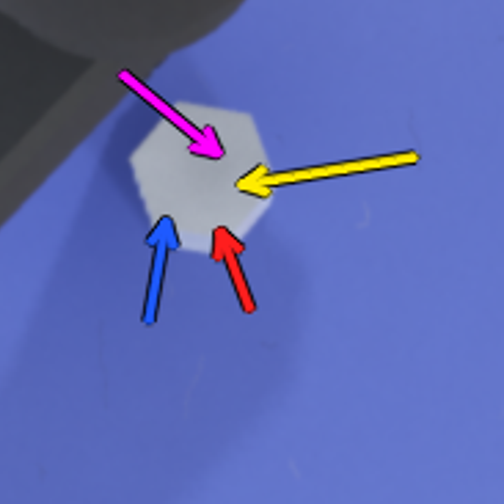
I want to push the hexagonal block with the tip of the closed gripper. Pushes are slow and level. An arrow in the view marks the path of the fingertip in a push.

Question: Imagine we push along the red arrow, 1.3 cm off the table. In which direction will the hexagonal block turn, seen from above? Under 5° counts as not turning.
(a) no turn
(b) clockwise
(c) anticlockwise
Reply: a
